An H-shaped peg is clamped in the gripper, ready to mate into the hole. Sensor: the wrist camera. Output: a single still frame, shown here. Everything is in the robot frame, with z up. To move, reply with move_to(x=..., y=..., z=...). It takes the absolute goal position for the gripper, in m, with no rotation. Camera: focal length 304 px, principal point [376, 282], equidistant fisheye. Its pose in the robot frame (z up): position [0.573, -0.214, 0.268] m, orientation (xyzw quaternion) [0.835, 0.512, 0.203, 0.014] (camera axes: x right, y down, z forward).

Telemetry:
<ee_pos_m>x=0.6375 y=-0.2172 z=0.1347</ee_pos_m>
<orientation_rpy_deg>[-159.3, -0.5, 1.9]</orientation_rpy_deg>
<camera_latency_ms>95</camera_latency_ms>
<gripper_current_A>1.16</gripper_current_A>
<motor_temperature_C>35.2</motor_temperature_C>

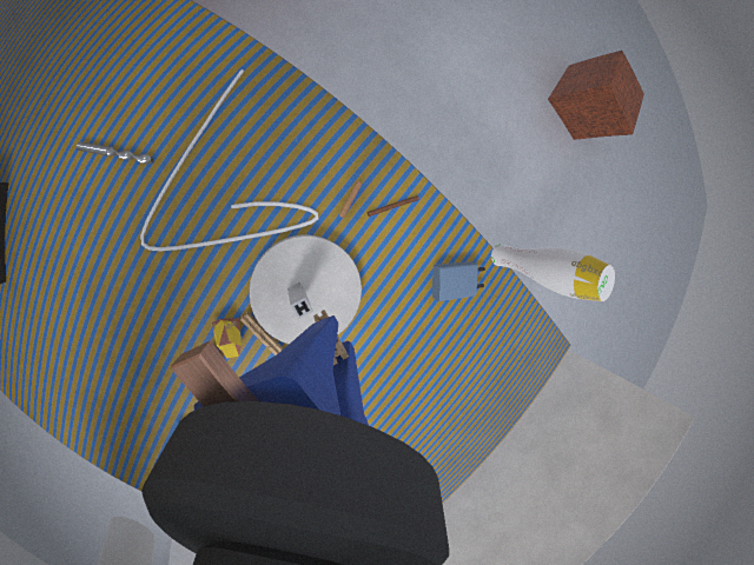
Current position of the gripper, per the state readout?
x=0.6375 y=-0.2172 z=0.1347
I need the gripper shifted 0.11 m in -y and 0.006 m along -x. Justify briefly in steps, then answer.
Now at x=0.6375 y=-0.2172 z=0.1347
Move by x=-0.0060 y=-0.1100 z=0.0000
x: 0.6375 - 0.0060 = 0.6315
y: -0.2172 - 0.1100 = -0.3272
z: 0.1347 + 0.0000 = 0.1347
=> move_to(x=0.6315, y=-0.3272, z=0.1347)
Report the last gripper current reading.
1.16 A
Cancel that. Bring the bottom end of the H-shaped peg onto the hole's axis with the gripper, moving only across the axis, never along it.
move_to(x=0.6338, y=-0.2273, z=0.1347)
